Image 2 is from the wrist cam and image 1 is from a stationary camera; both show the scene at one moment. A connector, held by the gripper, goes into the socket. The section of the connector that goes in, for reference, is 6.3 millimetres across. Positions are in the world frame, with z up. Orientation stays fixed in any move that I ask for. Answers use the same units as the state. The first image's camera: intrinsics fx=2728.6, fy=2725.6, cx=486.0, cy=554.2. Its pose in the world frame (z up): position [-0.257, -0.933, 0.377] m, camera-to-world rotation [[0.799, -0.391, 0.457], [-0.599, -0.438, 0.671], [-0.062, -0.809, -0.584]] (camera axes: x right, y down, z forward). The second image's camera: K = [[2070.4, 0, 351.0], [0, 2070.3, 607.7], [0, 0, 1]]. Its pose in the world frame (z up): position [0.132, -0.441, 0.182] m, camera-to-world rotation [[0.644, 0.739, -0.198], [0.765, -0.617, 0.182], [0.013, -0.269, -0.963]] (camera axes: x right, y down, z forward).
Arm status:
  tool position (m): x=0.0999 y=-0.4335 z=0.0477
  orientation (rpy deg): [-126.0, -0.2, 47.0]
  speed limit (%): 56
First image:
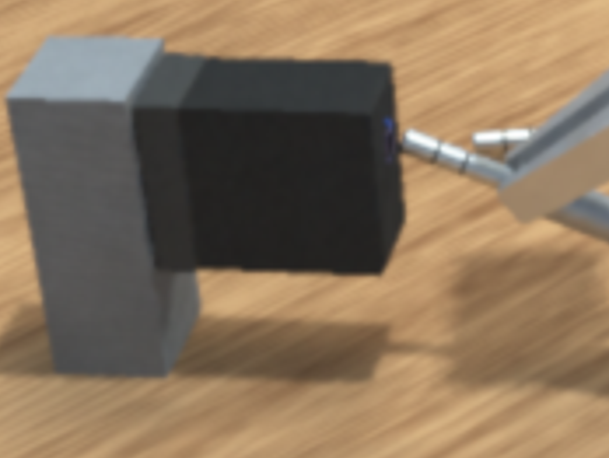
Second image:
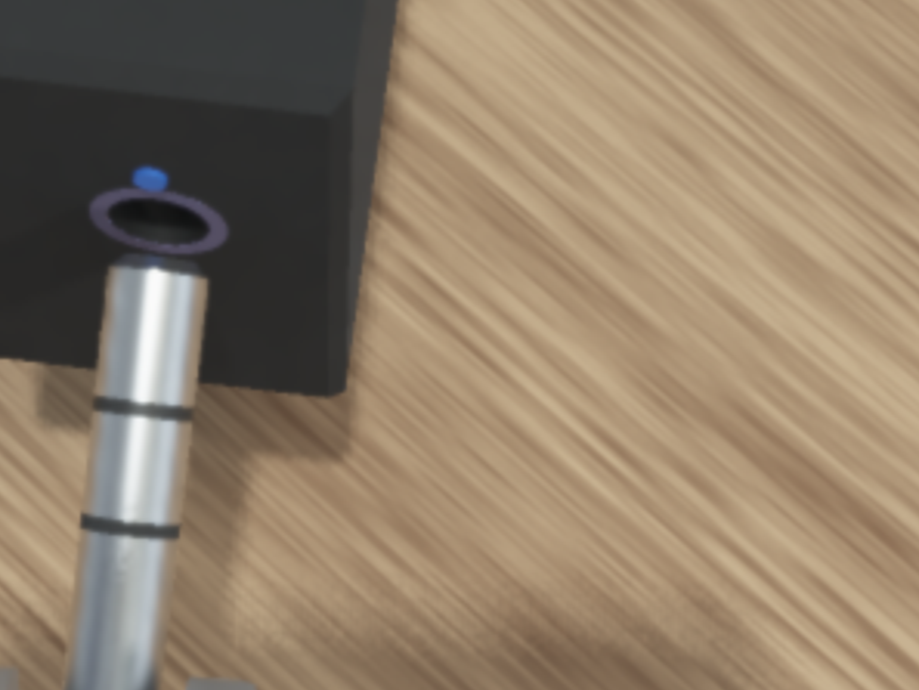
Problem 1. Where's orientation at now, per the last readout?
[-126.0, -0.2, 47.0]

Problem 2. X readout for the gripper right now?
0.0999
